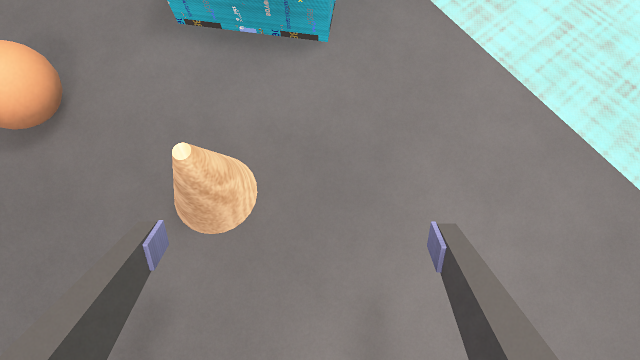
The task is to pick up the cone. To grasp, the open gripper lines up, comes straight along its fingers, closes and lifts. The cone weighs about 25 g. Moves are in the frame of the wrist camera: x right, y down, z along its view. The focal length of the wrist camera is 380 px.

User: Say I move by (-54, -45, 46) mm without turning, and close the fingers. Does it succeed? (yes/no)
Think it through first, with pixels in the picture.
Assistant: Open fingertips: (94, 127) and (292, 128)
Their height above the table: 43 mm
Way in: clear.
The fingers overlap it by 27 mm from their tips.
Width at the pads: 10 mm
Once gripped, the pads press on it about 25° from head-on.
Weight: about 25 g
Center of mass: (207, 183)
The pads can hold that.
Answer: yes
